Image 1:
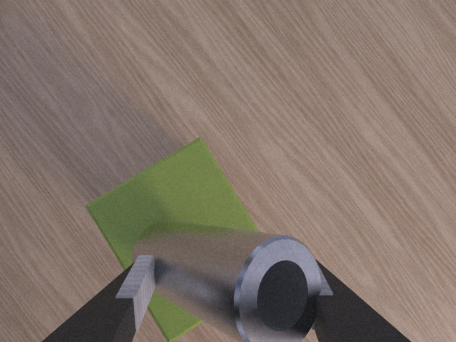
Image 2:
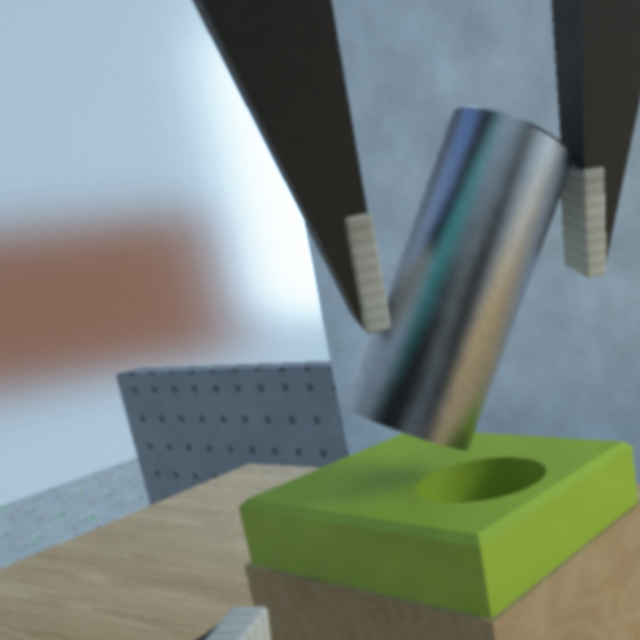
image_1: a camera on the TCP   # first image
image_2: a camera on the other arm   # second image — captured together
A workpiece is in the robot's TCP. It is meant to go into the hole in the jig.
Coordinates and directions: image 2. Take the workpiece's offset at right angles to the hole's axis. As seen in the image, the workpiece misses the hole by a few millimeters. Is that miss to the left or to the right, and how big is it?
To the left, 14.3 mm
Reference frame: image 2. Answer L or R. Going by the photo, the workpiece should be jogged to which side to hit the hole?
R
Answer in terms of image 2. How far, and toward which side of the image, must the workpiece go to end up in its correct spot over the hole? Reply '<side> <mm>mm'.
right 14.3mm
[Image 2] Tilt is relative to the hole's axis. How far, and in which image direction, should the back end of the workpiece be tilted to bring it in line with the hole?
29° to the left
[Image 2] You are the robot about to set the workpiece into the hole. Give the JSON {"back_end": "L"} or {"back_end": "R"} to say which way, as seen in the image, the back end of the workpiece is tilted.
{"back_end": "R"}
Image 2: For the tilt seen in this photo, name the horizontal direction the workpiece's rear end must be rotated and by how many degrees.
Left, 29°
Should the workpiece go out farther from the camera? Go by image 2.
No
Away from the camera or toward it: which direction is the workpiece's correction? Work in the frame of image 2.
Toward the camera.
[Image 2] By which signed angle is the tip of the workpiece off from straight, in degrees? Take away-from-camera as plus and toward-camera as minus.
-9°
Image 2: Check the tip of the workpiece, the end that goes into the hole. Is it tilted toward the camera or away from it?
Toward the camera
